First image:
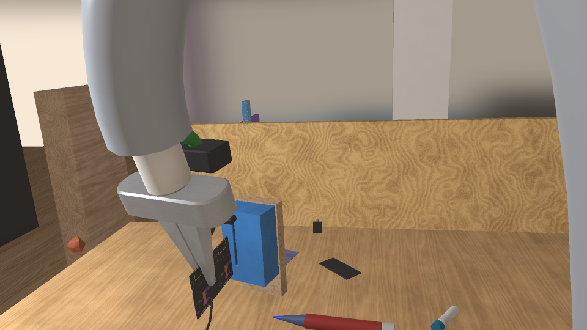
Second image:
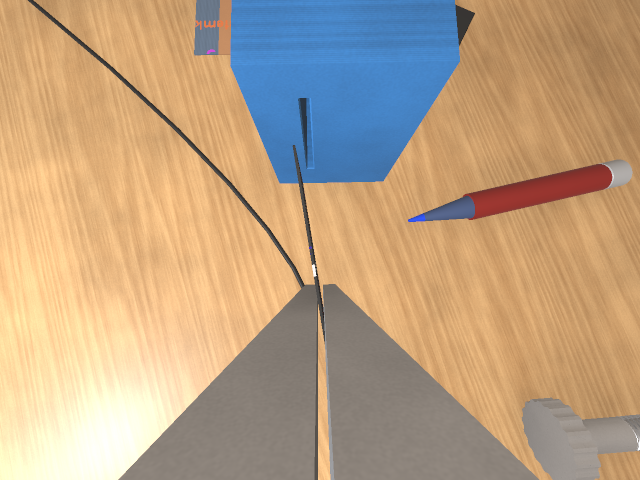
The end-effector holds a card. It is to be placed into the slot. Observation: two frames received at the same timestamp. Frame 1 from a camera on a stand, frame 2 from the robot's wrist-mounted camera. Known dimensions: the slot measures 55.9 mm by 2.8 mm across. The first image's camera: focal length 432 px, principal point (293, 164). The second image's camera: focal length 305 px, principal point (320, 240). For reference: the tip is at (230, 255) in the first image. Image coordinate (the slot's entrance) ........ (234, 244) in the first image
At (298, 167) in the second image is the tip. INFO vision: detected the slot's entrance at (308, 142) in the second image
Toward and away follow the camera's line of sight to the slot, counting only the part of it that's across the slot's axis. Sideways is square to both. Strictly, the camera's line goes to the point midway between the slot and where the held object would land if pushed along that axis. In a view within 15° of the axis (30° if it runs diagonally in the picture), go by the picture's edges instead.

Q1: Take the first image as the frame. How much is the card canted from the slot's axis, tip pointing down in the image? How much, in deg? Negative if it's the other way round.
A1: -9
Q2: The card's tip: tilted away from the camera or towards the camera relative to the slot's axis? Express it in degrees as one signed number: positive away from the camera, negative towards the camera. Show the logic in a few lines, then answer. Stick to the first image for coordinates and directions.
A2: Tip at (230, 255)
50 mm back along its center line: (210, 278)
If it were straight, that would be at (204, 274)
The difference has a component of 1.7 px towards the camera
At about 0.63 px/mm, that's 1.7 / 0.63 = 2.7 mm
Its rear end leans asin(2.7 / 50) = 3° that way, so its tip points away from the camera
=> 3
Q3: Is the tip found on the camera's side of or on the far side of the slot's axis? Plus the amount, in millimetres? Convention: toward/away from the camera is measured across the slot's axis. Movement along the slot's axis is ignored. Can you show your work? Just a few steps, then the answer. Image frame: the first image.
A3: The first image: tip at (230, 255), slot at (234, 244)
The second image: tip at (298, 167), slot at (308, 142)
Let g be the gap along the axis, d the offset away from the first image's camera, and s the offset downward in the first image
s ≈ 7.3 mm
In the first image it looks 11.8 mm out along the axis: 0.68 g + 0.73 d - 0.01 s = 11.8
In the second image it looks -4.2 mm across the axis (right is positive): -0.77 d + 0.64 s = -4.2
Solving: g = 5.1 mm, d = 11.5 mm
=> Far side, 11.5 mm
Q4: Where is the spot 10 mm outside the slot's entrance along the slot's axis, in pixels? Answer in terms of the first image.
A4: (230, 247)
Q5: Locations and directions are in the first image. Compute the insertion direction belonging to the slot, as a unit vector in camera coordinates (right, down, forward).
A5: [0.45, -0.25, 0.86]
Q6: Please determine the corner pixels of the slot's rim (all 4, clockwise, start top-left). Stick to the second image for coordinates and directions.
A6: (299, 99), (309, 99), (313, 168), (307, 168)
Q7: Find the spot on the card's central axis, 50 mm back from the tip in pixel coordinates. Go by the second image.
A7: (317, 284)
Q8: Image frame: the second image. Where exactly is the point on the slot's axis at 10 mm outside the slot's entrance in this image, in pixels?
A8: (308, 167)
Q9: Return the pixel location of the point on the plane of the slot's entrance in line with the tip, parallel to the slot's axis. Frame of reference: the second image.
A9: (298, 156)
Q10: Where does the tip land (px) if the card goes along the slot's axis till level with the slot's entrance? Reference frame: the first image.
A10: (232, 253)
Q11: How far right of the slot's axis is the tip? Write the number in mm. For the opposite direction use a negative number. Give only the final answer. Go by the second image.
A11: -4.0
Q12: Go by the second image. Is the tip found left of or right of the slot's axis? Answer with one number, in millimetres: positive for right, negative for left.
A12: -4.0
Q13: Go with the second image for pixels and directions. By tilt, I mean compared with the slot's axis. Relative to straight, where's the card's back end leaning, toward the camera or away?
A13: It's leaning away from the camera.
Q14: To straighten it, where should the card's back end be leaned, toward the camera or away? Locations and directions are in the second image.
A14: It should be leaned toward the camera.
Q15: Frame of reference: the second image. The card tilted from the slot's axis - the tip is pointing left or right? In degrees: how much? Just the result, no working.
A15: Left, 8°
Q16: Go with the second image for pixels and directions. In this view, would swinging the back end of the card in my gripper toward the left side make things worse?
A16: No
